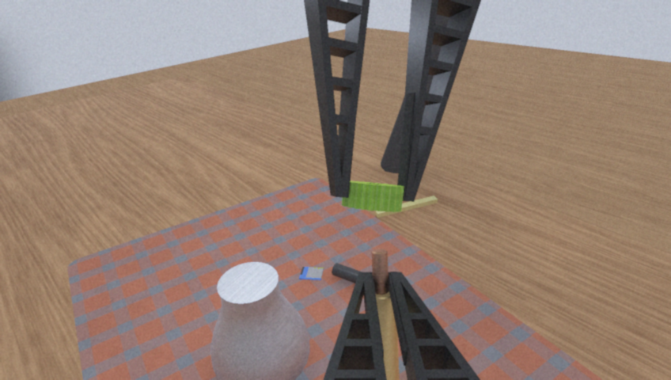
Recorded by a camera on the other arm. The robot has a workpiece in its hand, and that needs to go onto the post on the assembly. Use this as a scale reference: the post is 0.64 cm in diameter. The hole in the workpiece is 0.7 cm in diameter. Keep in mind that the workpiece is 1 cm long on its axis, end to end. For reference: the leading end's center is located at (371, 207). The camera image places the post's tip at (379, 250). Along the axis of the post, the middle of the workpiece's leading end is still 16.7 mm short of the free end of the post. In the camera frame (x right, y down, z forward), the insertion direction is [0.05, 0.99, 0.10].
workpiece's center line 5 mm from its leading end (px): (372, 195)
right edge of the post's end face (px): (386, 250)
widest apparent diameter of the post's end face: 13 px
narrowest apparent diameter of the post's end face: 3 px
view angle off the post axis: 76°
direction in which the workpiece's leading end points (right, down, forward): [-0.09, 0.99, 0.06]
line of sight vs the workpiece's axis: 85°
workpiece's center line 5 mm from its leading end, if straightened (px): (370, 195)
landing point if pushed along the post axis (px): (373, 248)
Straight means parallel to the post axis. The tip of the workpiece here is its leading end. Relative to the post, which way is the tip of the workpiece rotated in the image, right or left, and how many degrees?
Left, 8 degrees
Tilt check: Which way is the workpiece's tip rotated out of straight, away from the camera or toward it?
The tip is rotated 3° toward the camera.
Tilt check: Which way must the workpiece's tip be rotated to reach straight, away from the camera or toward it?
The tip must be rotated 3° away from the camera.
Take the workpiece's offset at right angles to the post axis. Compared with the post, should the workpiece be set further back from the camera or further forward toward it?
Further forward
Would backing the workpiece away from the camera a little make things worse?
Yes
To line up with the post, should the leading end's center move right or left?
right
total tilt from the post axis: 8°
